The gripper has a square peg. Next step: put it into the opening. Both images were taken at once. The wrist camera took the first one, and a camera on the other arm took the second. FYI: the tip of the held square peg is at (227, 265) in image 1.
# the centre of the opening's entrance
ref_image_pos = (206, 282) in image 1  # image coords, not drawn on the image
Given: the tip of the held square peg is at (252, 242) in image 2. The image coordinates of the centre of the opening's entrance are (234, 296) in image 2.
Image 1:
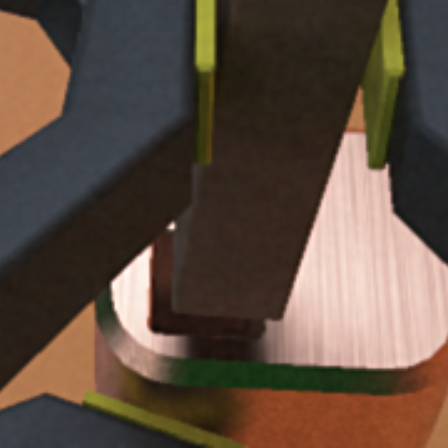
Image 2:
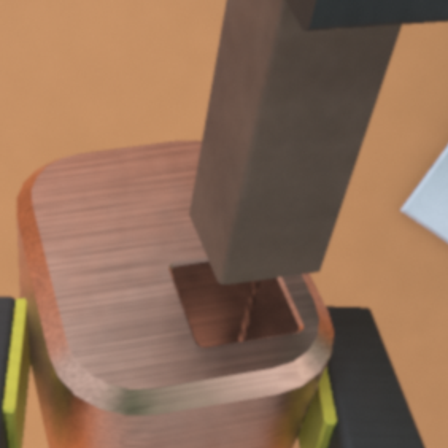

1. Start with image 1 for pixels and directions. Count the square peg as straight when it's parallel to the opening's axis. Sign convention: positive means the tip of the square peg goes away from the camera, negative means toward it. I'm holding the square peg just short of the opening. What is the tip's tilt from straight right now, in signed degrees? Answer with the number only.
2
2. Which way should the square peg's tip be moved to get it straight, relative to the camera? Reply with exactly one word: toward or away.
toward
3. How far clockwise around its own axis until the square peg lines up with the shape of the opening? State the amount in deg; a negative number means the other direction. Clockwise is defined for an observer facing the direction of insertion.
0
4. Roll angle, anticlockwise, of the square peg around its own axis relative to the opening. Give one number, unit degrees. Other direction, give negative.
0
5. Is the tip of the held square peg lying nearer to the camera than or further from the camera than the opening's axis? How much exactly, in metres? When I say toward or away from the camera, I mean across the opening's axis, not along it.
Nearer, 0.0012 m
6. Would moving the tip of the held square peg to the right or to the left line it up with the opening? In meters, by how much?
Left, 0.0016 m
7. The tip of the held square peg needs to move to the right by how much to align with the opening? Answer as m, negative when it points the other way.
-0.0016
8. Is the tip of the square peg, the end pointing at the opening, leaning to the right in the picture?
No
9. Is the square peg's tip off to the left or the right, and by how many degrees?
The left, 4°
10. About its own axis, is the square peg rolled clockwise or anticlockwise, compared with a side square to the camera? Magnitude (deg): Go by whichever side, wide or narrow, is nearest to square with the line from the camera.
Anticlockwise, 13°
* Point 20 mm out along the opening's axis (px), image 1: (219, 160)
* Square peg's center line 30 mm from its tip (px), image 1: (276, 70)
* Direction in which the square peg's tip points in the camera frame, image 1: [-0.07, 0.67, 0.74]
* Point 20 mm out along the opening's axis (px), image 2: (273, 136)
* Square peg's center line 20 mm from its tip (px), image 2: (299, 53)
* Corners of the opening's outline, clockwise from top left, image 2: (170, 265), (266, 250), (302, 329), (199, 346)
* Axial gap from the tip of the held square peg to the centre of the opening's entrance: 0.0057 m
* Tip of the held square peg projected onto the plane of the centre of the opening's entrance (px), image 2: (242, 282)
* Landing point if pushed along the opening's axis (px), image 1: (223, 297)
